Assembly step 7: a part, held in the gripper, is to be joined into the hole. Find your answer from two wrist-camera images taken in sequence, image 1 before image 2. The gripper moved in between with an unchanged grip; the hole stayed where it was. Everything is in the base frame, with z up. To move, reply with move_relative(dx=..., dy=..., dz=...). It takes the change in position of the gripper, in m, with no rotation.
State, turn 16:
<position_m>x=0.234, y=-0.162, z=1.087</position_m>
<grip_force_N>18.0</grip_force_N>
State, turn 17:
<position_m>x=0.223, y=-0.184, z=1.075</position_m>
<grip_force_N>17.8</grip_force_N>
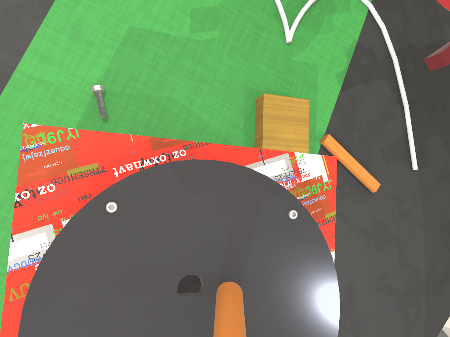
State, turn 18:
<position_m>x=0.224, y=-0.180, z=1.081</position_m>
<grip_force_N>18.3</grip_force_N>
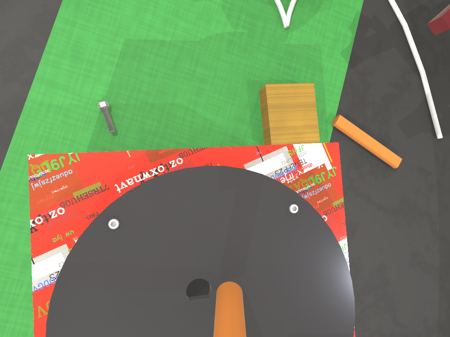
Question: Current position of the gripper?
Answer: x=0.224, y=-0.180, z=1.081
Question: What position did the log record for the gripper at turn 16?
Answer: x=0.234, y=-0.162, z=1.087
